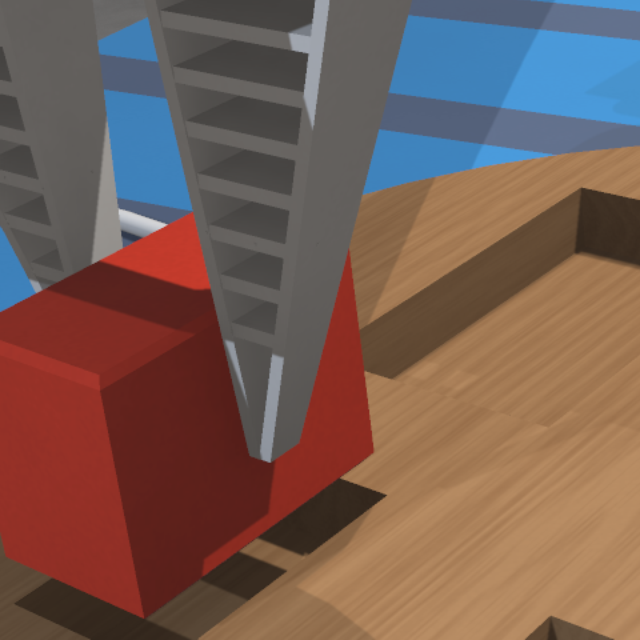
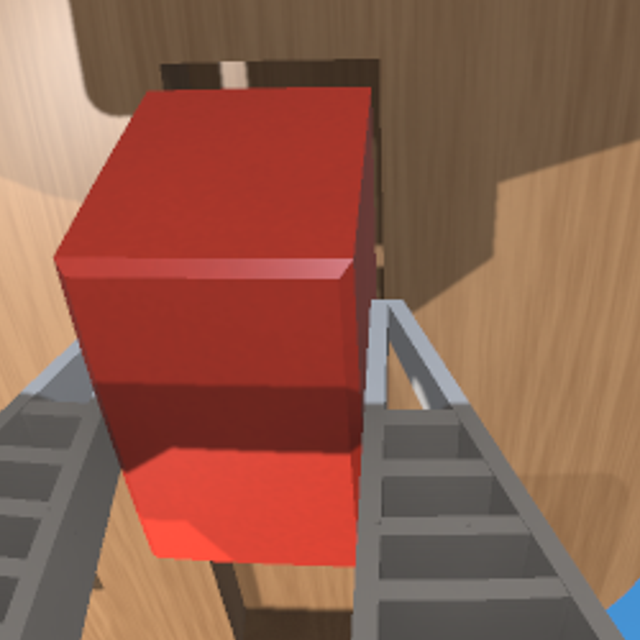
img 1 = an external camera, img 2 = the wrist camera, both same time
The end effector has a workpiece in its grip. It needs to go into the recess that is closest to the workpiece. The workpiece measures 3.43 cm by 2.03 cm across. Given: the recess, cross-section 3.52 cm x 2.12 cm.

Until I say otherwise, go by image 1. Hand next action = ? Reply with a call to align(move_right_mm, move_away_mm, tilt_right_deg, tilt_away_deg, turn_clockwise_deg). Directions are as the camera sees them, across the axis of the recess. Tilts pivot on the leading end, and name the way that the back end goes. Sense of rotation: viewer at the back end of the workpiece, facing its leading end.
align(0.3, 0.3, 0, 0, 0)
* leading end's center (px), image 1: (197, 509)
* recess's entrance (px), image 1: (207, 547)
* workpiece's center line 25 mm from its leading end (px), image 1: (161, 300)
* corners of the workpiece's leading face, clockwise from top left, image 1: (20, 562), (241, 418), (363, 461), (146, 618)
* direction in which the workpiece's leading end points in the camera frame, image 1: [0.07, 0.90, 0.43]
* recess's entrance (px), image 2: (281, 215)
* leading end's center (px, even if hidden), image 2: (274, 240)
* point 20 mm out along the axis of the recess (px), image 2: (253, 343)
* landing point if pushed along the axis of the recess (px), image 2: (280, 212)
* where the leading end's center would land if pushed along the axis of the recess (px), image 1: (204, 549)
